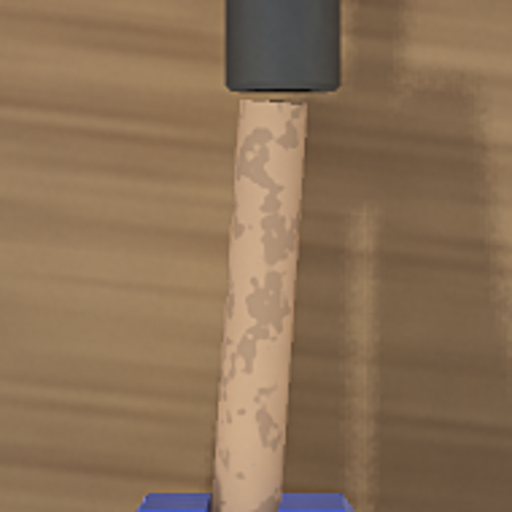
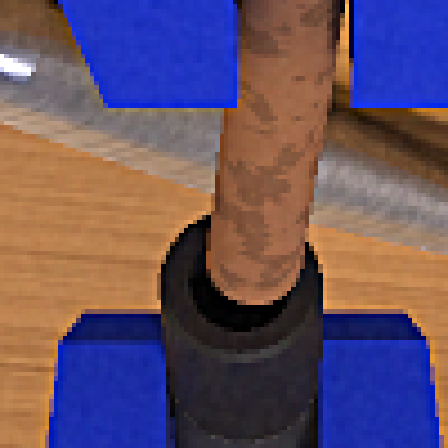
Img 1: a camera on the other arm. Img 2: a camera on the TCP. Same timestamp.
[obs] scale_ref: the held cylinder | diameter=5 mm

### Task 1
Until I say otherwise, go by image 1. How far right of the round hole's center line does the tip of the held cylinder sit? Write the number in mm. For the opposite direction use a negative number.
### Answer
-0.7

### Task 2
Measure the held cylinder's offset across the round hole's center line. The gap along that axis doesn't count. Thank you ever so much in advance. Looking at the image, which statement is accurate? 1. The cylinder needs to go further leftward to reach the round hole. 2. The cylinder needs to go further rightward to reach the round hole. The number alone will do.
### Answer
2

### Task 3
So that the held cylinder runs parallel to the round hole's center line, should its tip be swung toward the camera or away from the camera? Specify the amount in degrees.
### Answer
away, 4°

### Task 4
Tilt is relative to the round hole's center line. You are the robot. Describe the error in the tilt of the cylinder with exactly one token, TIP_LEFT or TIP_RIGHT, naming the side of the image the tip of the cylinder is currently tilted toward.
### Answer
TIP_RIGHT

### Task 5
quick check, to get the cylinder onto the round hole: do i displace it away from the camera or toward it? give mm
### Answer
toward the camera, 0.9 mm

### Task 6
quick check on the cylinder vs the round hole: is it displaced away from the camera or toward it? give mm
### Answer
away from the camera, 0.9 mm
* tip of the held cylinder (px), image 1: (273, 101)
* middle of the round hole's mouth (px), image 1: (283, 90)
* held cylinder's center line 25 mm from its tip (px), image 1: (250, 447)
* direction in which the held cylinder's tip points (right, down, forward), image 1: [0.07, -0.99, 0.11]
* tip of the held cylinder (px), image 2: (254, 260)
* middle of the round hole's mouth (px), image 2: (240, 281)
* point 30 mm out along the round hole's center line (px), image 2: (231, 60)
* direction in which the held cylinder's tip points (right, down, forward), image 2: [-0.06, 0.50, 0.86]
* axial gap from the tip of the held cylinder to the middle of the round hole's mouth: 0.7 mm
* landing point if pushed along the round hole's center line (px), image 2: (254, 264)
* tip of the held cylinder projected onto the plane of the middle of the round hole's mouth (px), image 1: (273, 91)

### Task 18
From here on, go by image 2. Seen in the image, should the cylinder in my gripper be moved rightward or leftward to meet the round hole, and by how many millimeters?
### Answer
Leftward, 0.7 mm

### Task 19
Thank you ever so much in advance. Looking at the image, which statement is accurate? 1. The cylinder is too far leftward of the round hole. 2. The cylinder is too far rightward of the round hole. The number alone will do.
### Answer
2

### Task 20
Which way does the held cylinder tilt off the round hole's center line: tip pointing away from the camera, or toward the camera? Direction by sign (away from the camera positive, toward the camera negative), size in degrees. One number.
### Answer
-3

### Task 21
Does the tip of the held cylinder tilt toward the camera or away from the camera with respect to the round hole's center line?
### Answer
toward
